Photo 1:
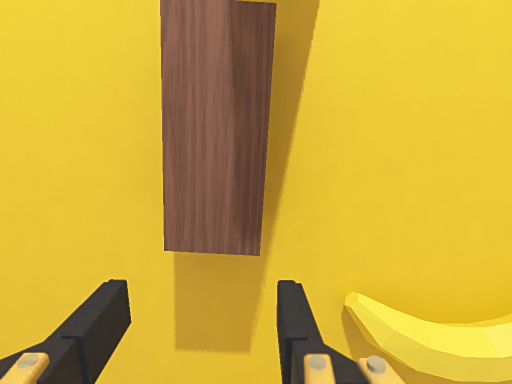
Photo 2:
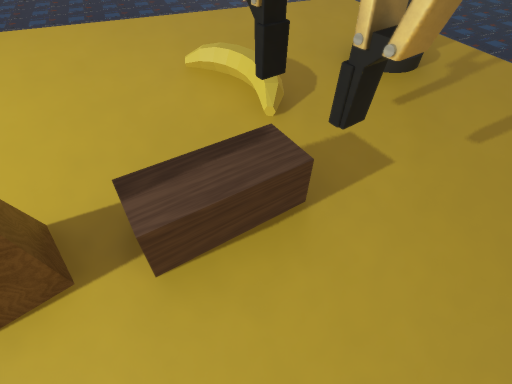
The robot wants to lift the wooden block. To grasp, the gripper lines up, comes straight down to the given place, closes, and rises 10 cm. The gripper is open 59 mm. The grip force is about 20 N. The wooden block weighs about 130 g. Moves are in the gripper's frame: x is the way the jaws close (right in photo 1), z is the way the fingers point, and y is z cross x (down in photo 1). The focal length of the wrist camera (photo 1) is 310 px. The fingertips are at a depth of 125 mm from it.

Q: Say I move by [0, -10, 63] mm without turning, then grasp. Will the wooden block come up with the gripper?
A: Yes

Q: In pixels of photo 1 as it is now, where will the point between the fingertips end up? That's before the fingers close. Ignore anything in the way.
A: [219, 223]
